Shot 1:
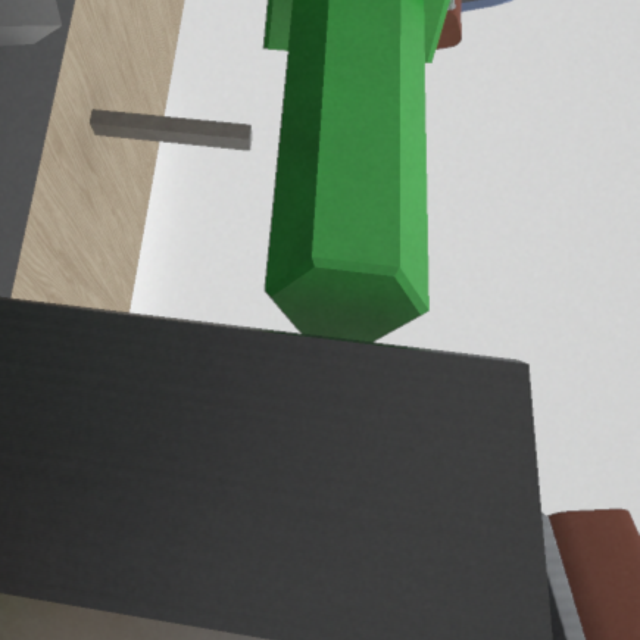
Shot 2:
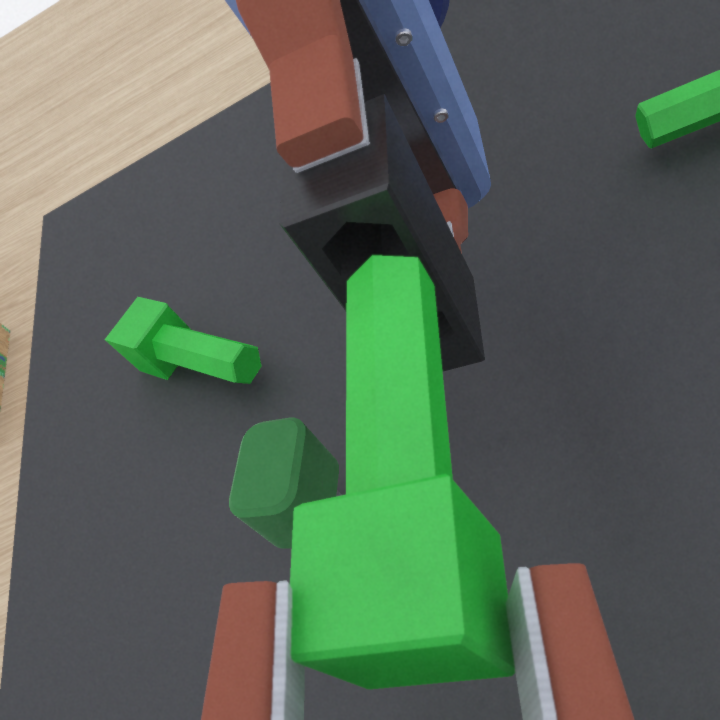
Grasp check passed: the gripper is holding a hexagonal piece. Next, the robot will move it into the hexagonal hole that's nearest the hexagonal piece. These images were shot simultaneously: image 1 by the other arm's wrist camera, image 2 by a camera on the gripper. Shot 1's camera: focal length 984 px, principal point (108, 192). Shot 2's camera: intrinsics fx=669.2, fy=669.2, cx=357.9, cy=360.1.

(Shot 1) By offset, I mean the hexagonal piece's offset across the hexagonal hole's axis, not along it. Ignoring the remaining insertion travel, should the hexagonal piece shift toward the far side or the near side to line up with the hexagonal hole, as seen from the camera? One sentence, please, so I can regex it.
It should shift toward the far side.

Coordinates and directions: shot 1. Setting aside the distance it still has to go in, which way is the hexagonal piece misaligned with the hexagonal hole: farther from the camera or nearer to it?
Nearer

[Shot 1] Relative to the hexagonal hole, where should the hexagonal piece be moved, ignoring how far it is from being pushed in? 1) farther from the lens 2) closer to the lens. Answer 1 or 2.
1

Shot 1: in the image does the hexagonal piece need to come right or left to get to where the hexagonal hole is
right

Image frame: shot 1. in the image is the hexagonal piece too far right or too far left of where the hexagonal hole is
too far left
